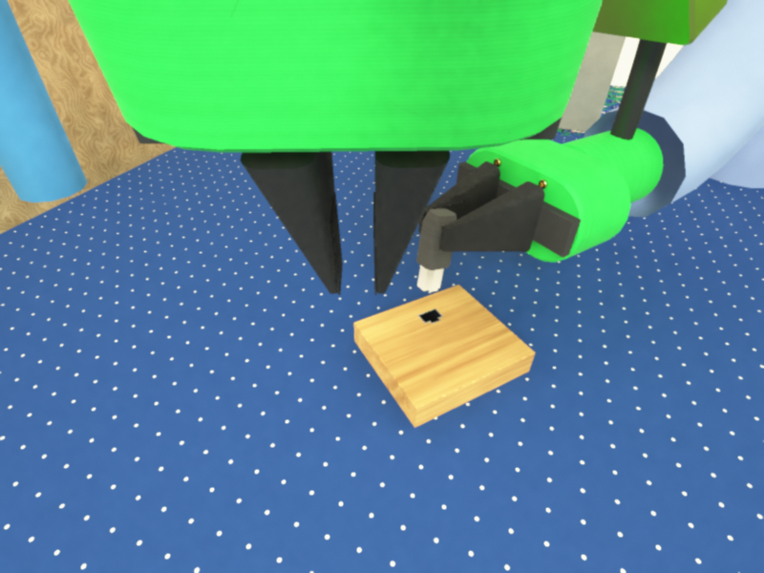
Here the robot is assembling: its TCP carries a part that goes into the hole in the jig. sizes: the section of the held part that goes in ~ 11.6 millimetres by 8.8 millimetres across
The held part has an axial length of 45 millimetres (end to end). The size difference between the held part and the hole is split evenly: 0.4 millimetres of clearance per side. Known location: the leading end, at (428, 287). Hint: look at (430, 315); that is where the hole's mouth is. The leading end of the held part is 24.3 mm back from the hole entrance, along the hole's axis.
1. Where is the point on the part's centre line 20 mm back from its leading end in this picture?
(434, 255)
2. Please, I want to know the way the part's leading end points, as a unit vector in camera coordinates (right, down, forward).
[-0.10, 0.87, 0.48]
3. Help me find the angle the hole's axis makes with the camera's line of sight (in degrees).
48
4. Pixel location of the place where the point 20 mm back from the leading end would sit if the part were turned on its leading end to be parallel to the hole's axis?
(431, 258)
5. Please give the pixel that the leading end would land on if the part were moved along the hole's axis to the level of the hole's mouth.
(425, 318)
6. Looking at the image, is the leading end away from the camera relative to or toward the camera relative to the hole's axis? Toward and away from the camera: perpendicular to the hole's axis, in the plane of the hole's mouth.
toward
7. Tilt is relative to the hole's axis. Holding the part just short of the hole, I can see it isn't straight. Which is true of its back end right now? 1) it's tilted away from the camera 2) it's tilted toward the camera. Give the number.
1
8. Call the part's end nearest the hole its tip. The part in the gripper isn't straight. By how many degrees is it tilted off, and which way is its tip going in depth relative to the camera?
10°, tip toward the camera
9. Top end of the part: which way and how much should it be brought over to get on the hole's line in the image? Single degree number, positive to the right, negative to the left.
-4°
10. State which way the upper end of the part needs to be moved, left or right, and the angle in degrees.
Left, 4 degrees
